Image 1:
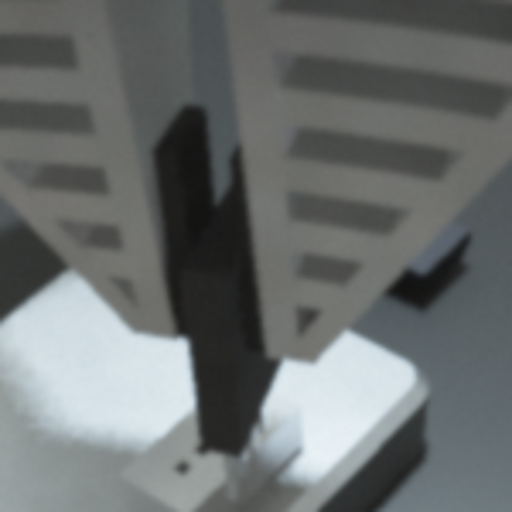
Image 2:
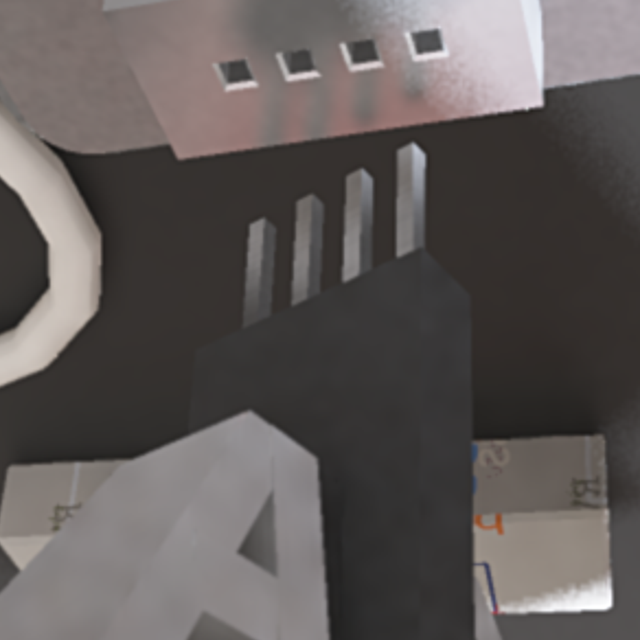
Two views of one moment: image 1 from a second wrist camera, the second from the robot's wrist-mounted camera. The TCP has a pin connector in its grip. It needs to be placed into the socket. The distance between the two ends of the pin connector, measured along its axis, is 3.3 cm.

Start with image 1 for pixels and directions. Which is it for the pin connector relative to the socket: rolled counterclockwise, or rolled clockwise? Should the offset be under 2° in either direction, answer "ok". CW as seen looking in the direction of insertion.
Counterclockwise
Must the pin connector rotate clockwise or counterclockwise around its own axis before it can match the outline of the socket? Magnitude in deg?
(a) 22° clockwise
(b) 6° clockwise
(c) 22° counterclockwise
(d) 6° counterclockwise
a
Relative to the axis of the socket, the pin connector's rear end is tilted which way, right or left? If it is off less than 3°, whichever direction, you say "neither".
neither
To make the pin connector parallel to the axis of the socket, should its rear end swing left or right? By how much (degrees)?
Left, 1°
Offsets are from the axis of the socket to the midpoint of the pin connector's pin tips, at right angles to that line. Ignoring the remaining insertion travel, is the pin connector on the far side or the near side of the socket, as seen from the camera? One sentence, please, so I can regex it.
It is on the near side.
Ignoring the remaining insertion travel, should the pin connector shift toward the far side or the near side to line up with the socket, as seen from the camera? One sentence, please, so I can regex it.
It should shift toward the far side.
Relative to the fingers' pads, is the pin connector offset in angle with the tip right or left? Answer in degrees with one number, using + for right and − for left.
0
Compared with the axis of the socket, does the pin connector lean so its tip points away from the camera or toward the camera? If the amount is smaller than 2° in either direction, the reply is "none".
none
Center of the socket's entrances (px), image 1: x=211, y=439
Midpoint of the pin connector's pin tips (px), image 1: x=248, y=462
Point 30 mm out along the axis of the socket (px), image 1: x=184, y=241
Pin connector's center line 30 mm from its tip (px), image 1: x=230, y=254
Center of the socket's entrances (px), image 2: x=330, y=60
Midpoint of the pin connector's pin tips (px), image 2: x=335, y=190
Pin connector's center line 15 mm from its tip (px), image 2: x=326, y=409
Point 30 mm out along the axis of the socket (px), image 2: x=294, y=554
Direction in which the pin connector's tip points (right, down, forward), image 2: [-0.01, -0.88, 0.47]
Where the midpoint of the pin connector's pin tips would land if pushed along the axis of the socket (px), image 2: x=337, y=159
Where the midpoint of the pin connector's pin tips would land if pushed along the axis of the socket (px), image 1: x=249, y=475
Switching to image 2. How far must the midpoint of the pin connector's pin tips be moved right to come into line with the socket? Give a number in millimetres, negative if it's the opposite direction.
-0.8
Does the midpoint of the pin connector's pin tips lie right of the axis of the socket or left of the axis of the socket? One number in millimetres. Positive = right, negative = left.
0.8
